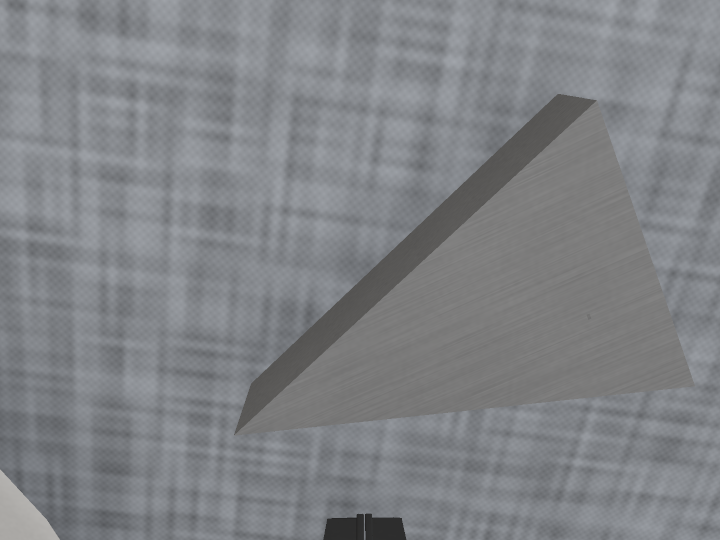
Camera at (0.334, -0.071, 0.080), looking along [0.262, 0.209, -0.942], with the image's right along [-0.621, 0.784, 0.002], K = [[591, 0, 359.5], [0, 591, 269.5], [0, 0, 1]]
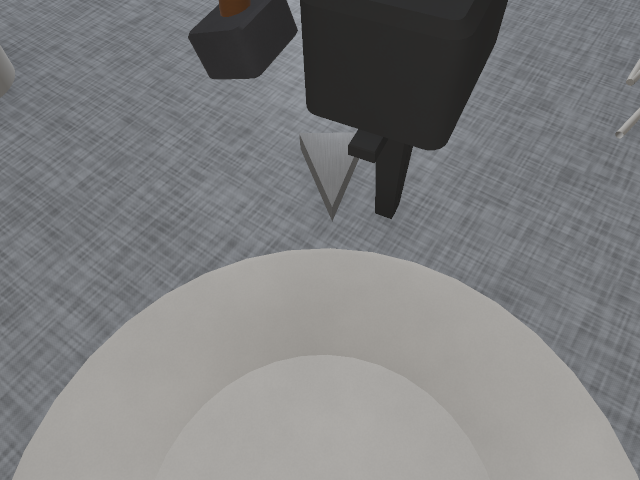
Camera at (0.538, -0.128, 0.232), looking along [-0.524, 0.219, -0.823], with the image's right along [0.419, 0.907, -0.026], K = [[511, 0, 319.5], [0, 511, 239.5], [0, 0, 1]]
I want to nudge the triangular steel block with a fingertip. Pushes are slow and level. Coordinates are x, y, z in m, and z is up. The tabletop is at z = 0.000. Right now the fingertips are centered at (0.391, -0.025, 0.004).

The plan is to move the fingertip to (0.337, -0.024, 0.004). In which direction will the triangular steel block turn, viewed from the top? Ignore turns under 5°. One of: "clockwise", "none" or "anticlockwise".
anticlockwise

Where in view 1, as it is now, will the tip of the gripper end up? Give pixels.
(614, 295)
